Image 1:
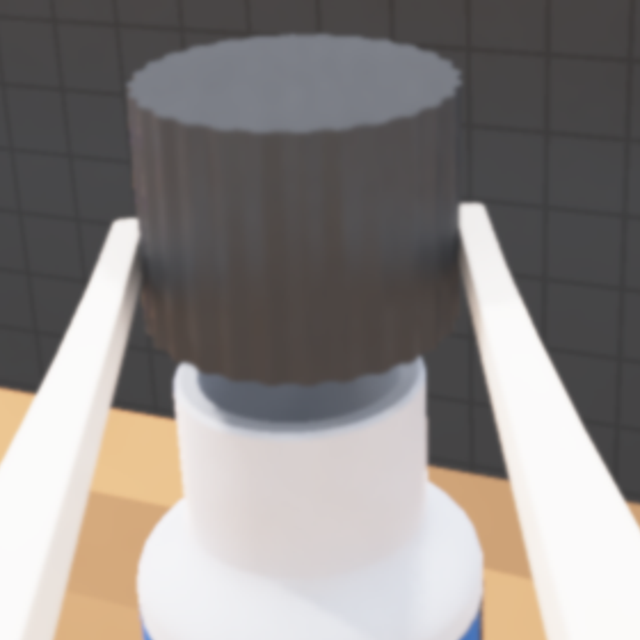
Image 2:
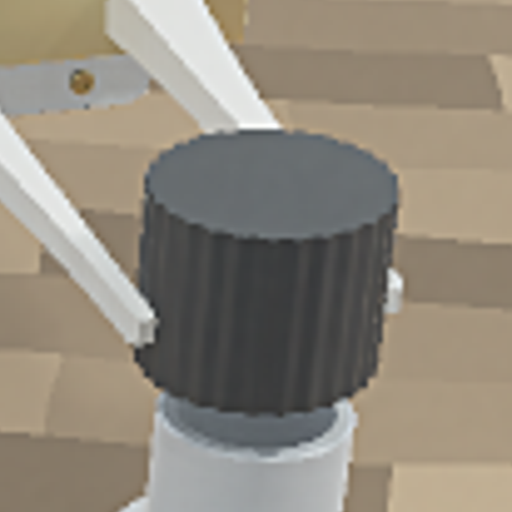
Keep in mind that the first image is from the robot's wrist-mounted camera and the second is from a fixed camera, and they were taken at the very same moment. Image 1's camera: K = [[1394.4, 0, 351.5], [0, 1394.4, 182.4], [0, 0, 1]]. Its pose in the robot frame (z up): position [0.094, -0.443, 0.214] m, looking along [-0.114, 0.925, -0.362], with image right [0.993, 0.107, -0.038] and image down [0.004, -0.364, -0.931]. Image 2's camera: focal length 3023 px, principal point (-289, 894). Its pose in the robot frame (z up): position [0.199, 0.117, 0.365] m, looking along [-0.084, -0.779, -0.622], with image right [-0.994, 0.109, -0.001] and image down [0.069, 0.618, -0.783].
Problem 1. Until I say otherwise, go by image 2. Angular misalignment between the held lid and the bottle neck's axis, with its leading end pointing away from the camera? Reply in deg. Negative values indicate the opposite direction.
1
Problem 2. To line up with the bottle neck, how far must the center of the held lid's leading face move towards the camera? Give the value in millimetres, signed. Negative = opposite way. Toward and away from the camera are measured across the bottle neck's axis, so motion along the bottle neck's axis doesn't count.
0.6
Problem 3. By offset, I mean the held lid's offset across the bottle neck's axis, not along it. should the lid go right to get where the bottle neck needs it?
yes
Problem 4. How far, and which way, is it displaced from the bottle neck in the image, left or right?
1.1 mm left
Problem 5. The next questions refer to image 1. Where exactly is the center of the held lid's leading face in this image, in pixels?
(302, 308)
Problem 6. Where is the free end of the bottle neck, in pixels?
(299, 369)
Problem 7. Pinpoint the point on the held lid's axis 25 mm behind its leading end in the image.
(295, 112)
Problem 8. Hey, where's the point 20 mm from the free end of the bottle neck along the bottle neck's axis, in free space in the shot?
(290, 221)
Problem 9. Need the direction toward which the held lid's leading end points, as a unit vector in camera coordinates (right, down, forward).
[0.02, 0.93, 0.36]
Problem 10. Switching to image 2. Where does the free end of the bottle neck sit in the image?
(255, 408)
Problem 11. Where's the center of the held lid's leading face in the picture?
(254, 355)
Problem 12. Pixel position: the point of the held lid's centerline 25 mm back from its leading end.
(269, 207)
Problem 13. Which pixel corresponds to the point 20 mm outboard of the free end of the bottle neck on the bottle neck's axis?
(270, 292)
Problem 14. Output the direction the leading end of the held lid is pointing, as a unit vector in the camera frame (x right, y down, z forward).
[0.02, 0.78, 0.63]
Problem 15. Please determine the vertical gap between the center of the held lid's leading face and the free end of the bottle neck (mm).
8.9 mm
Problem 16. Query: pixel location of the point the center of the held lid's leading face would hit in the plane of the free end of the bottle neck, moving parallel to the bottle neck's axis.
(248, 405)
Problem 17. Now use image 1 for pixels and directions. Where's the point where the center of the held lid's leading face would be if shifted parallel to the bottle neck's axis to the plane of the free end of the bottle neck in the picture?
(305, 373)
